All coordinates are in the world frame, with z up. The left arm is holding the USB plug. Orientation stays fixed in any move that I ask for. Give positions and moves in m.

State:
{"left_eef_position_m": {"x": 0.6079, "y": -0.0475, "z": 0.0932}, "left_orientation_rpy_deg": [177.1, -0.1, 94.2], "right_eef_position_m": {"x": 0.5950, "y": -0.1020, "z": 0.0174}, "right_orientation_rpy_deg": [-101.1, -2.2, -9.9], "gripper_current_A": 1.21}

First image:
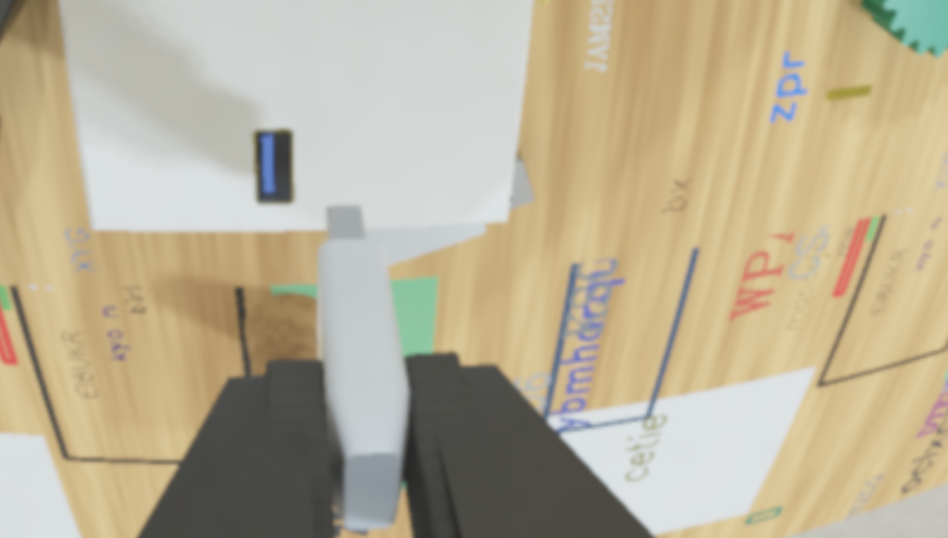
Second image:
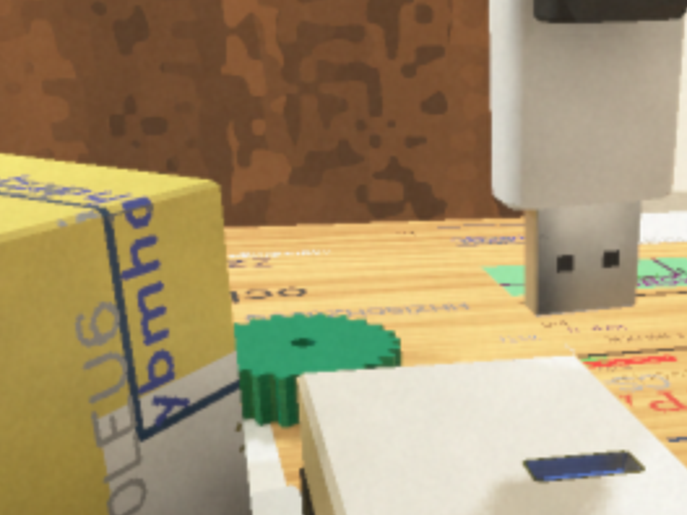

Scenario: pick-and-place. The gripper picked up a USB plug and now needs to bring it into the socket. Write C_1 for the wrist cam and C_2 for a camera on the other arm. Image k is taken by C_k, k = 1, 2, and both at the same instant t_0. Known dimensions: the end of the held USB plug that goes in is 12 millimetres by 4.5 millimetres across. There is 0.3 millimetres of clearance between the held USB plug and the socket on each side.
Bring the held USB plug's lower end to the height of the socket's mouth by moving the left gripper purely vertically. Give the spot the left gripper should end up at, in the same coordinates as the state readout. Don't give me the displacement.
{"x": 0.6079, "y": -0.0475, "z": 0.0775}
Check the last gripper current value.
1.21 A
